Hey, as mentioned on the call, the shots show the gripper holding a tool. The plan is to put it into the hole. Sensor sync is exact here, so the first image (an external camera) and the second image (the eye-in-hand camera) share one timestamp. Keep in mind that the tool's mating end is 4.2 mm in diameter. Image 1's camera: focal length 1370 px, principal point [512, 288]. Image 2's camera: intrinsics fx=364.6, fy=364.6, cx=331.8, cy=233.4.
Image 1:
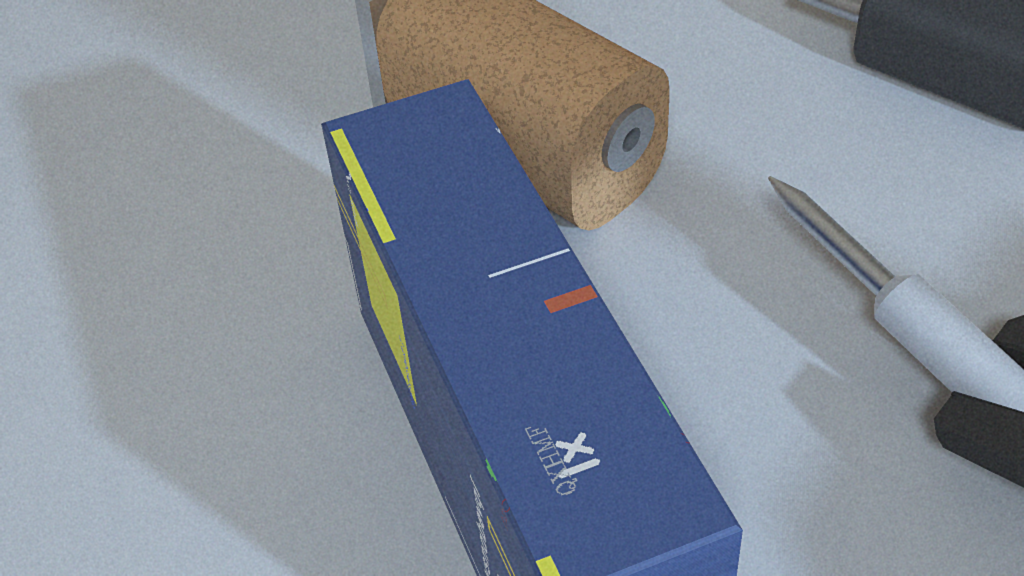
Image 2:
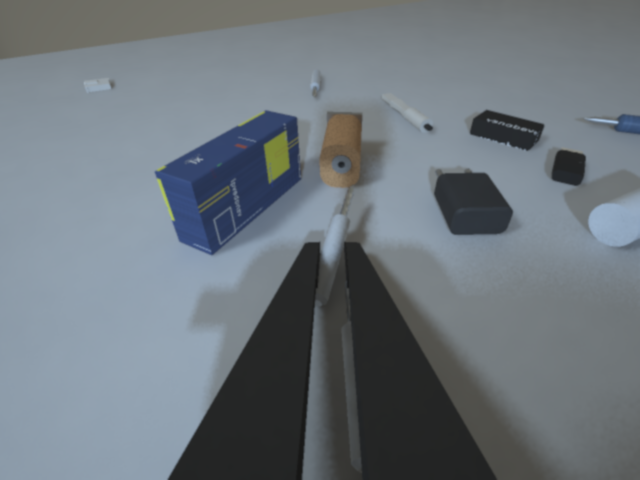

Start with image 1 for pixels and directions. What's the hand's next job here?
Tilt the tool's back end 13° toward the top of the picture, pivoting on its tip. Move the tool 6.0 mm toward the bottom of the picture and 5.2 mm to the near side. Then guide it straight in.
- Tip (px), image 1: [769, 177]
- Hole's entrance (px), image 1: [631, 139]
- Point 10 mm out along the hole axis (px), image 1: [676, 166]
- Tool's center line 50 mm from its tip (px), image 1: [996, 389]
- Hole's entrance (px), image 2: [341, 164]
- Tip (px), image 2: [352, 184]
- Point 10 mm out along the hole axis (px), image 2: [340, 172]
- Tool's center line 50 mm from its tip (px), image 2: [332, 250]
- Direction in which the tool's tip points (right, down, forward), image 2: [0.24, -0.72, 0.65]
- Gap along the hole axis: 23.2 mm
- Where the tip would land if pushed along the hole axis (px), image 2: [354, 165]
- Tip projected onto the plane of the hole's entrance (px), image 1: [661, 116]
